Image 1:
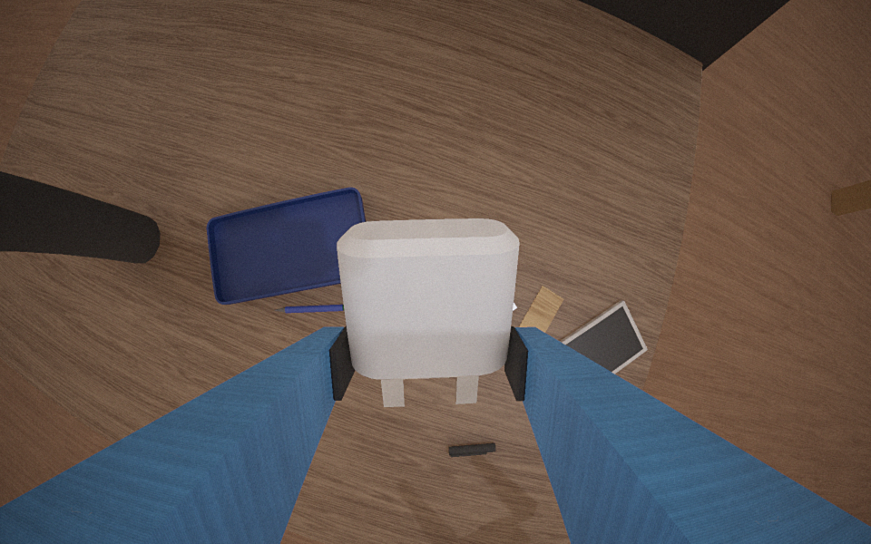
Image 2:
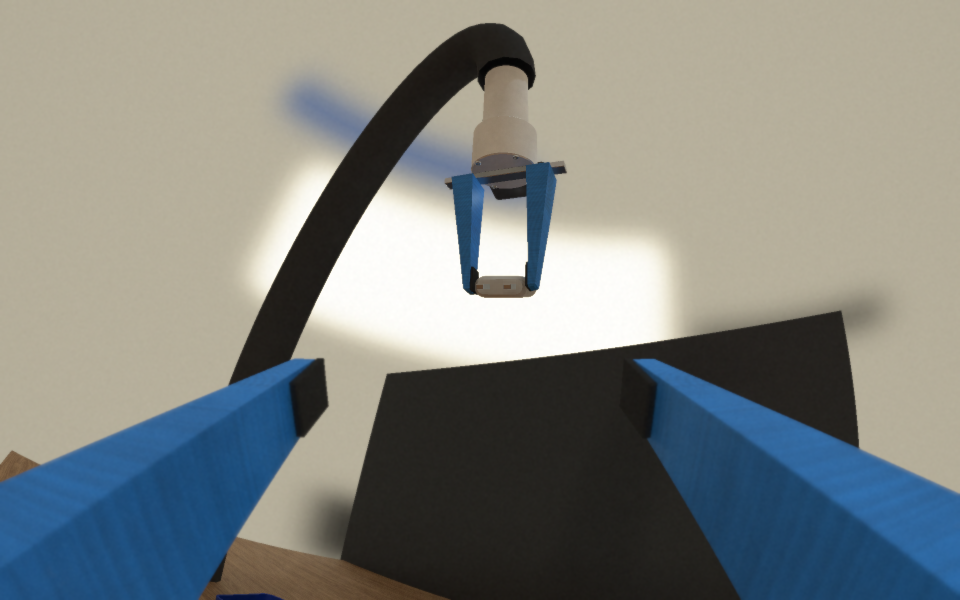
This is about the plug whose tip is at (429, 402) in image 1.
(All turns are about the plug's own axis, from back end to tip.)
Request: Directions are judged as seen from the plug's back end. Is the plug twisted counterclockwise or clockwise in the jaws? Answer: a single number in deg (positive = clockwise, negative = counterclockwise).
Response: -4
